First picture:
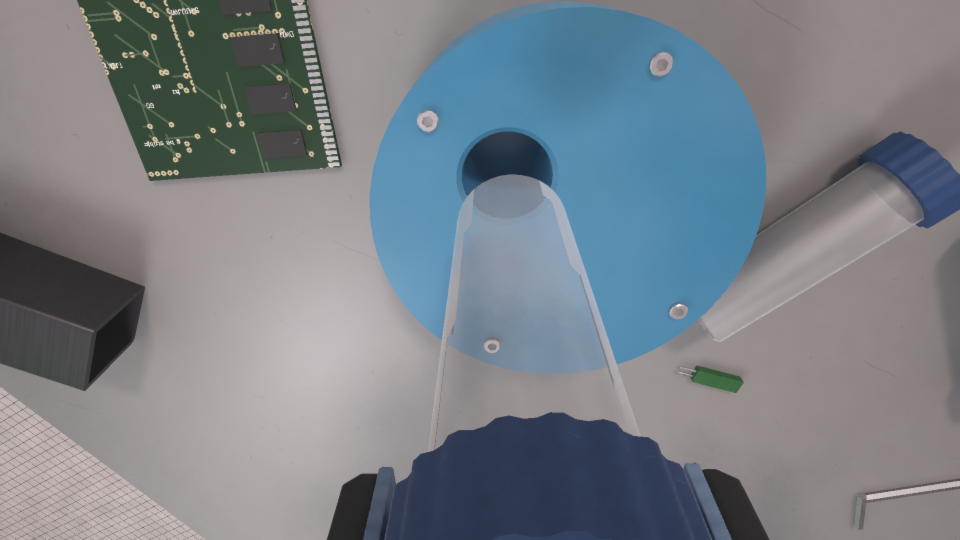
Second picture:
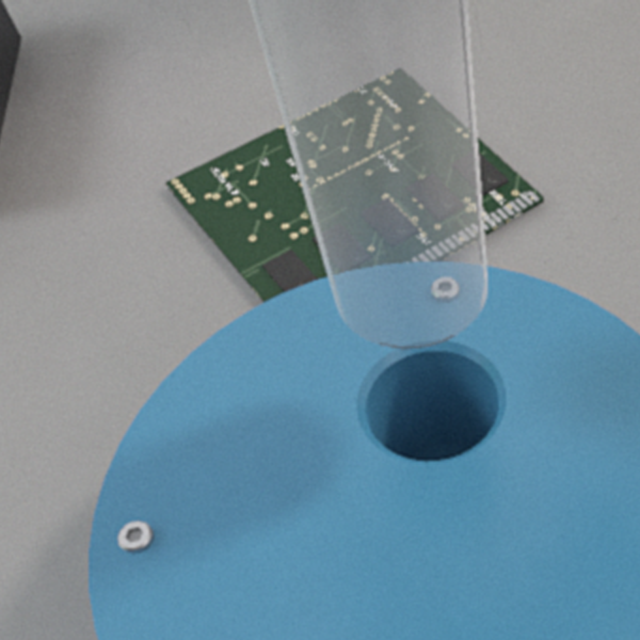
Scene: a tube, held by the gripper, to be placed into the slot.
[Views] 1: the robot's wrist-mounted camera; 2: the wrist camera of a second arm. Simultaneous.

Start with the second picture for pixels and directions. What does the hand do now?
It's lined up and straight, so push it straight in.

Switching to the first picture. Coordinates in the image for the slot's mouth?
[507, 178]

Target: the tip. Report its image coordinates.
[511, 225]

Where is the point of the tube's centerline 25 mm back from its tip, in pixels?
[517, 286]

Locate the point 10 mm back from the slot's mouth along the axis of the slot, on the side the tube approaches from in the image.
[508, 192]

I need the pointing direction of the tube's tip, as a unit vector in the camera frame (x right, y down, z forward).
[0.01, -0.48, 0.88]

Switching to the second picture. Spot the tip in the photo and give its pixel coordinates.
[412, 292]

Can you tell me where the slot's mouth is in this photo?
[431, 399]

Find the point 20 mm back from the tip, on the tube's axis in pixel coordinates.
[395, 194]

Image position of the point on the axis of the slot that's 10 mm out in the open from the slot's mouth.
[425, 366]

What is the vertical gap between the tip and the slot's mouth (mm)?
29

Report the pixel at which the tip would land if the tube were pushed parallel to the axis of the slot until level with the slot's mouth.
[431, 399]

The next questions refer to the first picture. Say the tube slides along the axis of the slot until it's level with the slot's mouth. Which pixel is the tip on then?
[507, 178]
